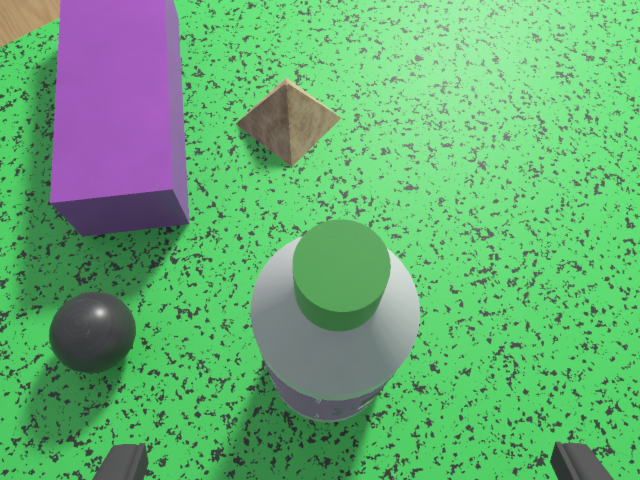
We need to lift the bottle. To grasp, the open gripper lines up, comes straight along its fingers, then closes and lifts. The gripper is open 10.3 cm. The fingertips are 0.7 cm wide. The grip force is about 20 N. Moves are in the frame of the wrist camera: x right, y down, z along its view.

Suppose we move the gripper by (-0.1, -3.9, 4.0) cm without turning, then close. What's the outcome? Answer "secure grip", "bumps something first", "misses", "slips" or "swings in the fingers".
secure grip

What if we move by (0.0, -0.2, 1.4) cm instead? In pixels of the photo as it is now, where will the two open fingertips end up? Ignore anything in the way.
(162, 427) and (531, 426)

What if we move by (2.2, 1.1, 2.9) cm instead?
(248, 453) and (584, 452)

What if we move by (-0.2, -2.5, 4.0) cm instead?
(180, 328) and (497, 328)

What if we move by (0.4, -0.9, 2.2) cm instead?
(184, 393) and (534, 392)

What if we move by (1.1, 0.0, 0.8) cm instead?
(197, 441) and (580, 440)
